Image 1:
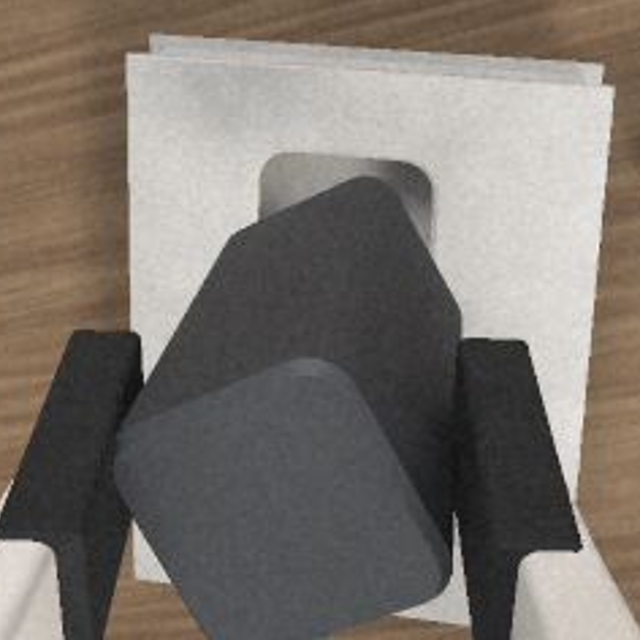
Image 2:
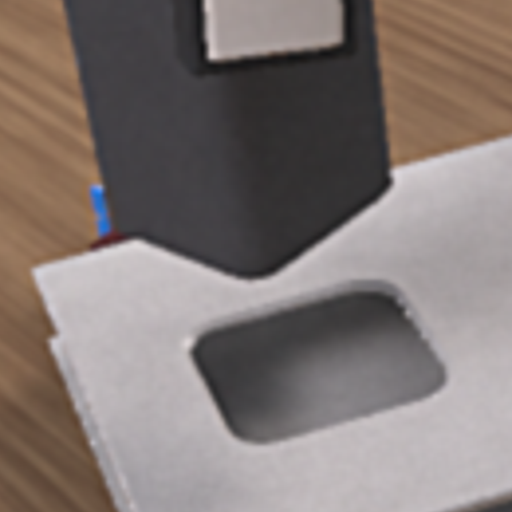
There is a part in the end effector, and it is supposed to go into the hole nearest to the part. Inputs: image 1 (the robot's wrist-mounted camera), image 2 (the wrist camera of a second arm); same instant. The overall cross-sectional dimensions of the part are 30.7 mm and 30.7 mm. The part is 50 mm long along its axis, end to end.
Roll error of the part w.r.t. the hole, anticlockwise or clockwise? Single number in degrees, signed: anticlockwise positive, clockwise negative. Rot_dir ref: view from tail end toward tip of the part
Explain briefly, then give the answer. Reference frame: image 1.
Across its tip, its midline runs from [265, 318] to [422, 250]
Matched to the hole, that would run from [254, 275] to [432, 294]
So it's rolled about 31° anticlockwise
=> 31
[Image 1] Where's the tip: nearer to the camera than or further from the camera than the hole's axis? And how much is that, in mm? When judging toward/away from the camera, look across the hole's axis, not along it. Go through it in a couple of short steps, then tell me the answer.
Image 1: tip at [342, 285], hole at [342, 240]
Image 2: tip at [252, 207], hole at [315, 357]
Let g be the gap along the axis, d the offset away from image 1's camera, and s the offset to the right in image 1
s ≈ 1.9 mm
In image 1 it looks 6.5 mm out along the axis: 0.46 g + 0.89 d - 0.01 s = 6.5
In image 2 it looks 21.3 mm out along the axis: 0.83 g + 0.01 d + 0.56 s = 21.3
Solving: g = 24.4 mm, d = -5.3 mm
=> nearer, 5.3 mm
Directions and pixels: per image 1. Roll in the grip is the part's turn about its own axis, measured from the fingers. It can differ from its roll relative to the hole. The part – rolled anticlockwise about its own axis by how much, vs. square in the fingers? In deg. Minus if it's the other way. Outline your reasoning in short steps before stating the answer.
Across its tip, its midline runs from [265, 318] to [422, 250]
Square in the fingers, that would run from [254, 276] to [432, 294]
So it's rolled about 30° anticlockwise
=> 30
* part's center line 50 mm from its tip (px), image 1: [273, 522]
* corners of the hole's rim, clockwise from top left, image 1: [258, 150], [434, 165], [425, 328], [255, 311]
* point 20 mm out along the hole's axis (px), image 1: [327, 296]
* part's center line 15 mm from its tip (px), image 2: [236, 109]
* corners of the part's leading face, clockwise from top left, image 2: [107, 228], [246, 136], [398, 187], [258, 287]
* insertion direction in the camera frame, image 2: [0.14, 0.79, 0.60]
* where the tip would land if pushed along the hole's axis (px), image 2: [276, 356]
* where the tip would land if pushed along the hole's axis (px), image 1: [359, 217]
